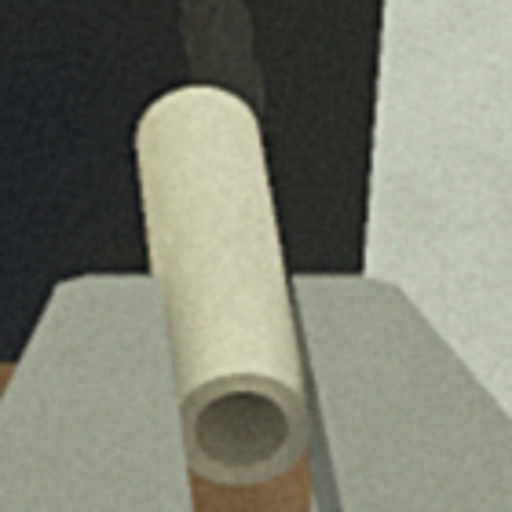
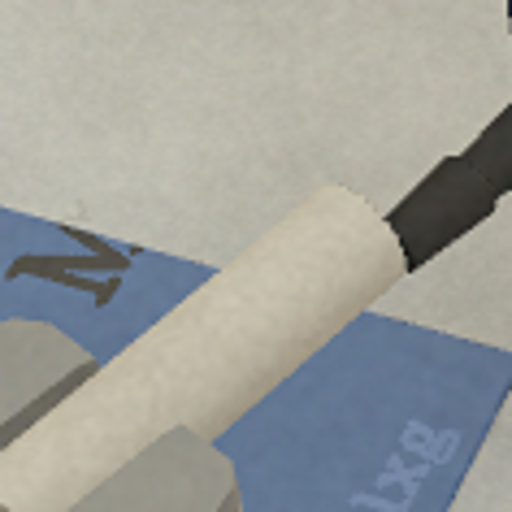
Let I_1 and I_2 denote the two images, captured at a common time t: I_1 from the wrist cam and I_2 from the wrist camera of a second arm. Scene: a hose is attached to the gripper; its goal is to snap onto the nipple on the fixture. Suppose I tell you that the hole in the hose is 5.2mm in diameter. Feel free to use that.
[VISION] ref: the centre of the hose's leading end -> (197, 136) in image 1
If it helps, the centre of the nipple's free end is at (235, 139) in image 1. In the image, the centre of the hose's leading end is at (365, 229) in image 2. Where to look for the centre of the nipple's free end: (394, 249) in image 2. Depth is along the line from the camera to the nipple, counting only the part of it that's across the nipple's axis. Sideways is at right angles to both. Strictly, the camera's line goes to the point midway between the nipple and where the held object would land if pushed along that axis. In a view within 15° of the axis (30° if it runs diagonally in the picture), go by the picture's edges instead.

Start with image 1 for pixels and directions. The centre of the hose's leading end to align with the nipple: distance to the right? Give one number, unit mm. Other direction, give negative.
2.4

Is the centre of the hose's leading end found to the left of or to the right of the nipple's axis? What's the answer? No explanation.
Left

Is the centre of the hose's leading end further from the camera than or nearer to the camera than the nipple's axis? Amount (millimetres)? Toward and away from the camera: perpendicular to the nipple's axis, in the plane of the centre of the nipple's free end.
0.7 mm nearer

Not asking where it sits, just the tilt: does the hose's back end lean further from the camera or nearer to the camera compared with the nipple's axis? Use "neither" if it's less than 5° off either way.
neither

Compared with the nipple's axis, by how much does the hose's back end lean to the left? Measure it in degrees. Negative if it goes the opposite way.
0

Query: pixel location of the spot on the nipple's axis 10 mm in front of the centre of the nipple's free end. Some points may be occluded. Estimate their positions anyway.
(250, 229)

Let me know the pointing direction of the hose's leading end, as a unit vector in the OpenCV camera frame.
[0.00, -0.43, 0.90]

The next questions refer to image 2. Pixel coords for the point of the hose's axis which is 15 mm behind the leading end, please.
(190, 377)

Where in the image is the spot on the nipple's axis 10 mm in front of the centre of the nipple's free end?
(280, 347)

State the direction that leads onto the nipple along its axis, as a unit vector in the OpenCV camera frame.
[0.63, -0.58, 0.51]

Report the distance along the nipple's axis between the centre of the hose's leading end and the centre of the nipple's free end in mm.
0.1 mm

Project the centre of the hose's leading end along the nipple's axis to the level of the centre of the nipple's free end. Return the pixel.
(366, 227)

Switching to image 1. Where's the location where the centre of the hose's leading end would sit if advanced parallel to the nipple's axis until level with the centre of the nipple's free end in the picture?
(197, 135)

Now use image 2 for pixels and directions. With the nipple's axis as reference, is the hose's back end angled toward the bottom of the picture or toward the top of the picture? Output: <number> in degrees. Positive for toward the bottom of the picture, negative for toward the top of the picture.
0

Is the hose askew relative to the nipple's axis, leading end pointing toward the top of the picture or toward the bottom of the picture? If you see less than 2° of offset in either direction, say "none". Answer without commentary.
none
